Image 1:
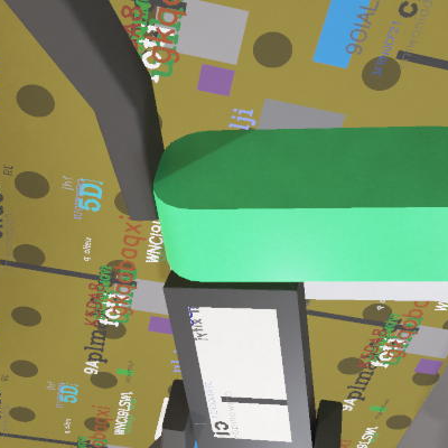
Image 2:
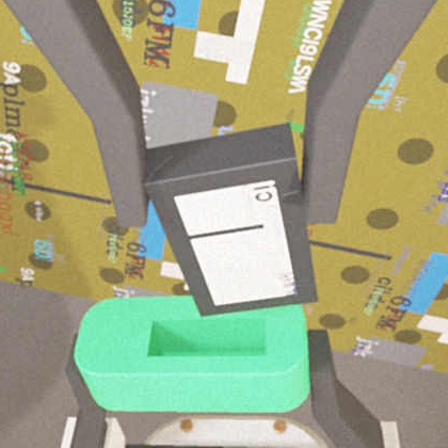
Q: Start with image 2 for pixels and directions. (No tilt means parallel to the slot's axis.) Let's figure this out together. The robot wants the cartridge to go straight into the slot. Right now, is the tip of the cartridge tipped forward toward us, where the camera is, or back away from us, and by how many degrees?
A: Back away from us, 6 degrees.

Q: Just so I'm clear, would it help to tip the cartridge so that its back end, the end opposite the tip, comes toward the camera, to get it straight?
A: No

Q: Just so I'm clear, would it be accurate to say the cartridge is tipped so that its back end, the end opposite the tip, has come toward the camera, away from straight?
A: Yes

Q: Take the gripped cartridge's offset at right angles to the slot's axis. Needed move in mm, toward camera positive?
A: 1.1 mm

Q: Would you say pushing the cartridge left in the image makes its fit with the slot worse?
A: No

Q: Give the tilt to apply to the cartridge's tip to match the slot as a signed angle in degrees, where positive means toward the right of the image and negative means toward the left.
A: -4°

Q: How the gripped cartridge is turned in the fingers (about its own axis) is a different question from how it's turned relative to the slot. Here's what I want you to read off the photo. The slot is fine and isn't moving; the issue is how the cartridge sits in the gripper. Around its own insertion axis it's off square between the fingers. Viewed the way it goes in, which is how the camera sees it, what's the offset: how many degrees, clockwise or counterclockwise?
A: 3 degrees counterclockwise

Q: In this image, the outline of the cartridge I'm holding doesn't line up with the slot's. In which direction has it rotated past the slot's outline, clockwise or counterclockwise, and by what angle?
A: Counterclockwise, 5°.
